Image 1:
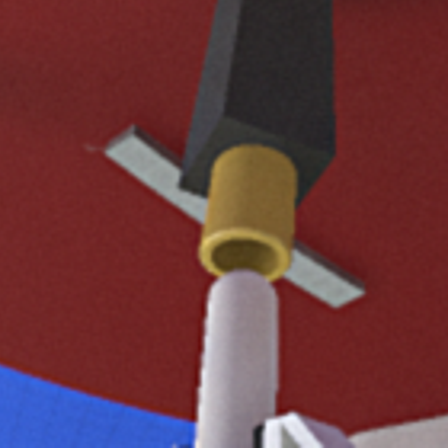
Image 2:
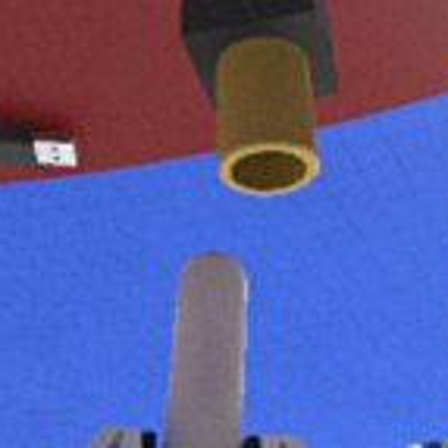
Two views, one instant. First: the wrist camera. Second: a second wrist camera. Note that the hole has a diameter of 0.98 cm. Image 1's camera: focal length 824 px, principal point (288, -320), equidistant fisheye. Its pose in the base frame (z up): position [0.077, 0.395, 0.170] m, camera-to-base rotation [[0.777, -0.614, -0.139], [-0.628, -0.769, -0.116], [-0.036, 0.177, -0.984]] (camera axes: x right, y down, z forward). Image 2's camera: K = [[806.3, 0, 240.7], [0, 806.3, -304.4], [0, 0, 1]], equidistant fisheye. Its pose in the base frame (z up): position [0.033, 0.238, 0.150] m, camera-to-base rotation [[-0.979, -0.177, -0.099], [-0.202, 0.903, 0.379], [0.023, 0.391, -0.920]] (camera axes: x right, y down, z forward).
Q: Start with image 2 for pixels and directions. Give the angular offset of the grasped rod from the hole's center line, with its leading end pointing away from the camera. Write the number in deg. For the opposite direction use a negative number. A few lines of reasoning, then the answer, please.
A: If it were straight, the grasped rod would be seen about 63° from end-on
It's seen about 62° from end-on
Its rear end leans 63 - 62 = 1° toward the camera, so its leading end points away from the camera
Answer: +1
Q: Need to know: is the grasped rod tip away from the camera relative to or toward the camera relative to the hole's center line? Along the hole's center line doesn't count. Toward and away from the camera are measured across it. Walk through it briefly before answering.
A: Image 2: leading end at (214, 255), hole at (268, 171)
Image 1: leading end at (244, 277), hole at (245, 259)
Let g be the gap along the axis, d the offset away from image 2's camera, and s the offset to the right in image 2
s ≈ -7.0 mm
In image 2 it looks 10.8 mm out along the axis: 0.84 g + 0.55 d + 0.02 s = 10.8
In image 1 it looks 2.5 mm out along the axis: 0.77 g - 0.35 d + 0.53 s = 2.5
Solving: g = 10.1 mm, d = 4.5 mm
Answer: Away
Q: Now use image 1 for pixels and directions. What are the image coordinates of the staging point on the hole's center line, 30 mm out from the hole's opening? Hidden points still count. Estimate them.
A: (226, 436)
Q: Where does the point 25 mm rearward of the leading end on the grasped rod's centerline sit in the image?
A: (235, 439)
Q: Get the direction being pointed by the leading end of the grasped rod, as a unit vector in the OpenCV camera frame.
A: [0.00, -0.14, 0.99]
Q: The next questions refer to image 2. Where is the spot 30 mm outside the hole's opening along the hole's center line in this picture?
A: (281, 386)
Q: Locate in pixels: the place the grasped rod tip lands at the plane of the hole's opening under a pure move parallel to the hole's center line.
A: (214, 190)
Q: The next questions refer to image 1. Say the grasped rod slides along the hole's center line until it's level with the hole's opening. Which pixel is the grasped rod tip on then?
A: (249, 223)
